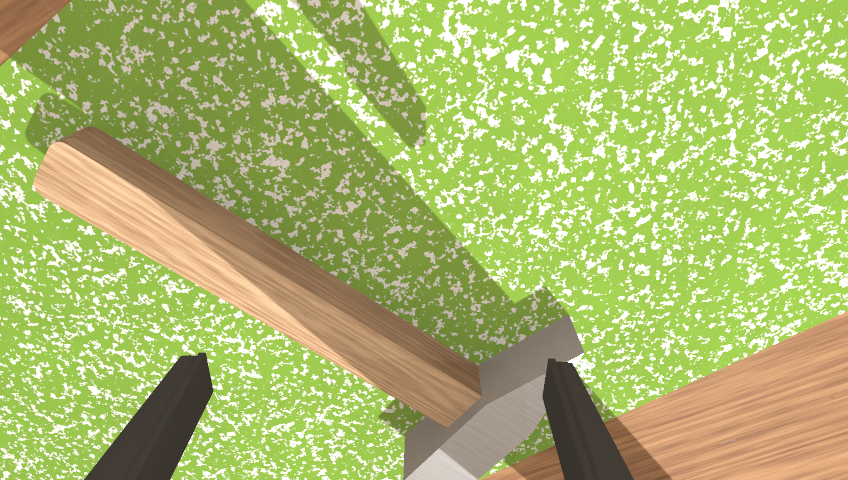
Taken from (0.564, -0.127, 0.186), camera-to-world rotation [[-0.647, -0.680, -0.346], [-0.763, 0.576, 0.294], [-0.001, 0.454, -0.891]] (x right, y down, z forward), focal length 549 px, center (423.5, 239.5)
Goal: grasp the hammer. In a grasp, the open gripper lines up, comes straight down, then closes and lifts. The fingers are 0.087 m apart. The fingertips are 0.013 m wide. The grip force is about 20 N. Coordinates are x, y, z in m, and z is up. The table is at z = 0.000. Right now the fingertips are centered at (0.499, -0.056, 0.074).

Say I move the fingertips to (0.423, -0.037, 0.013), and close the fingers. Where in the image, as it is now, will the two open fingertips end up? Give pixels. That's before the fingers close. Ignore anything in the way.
(375, 403) and (583, 407)

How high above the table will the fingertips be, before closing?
0.013 m

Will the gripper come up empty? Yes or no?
No
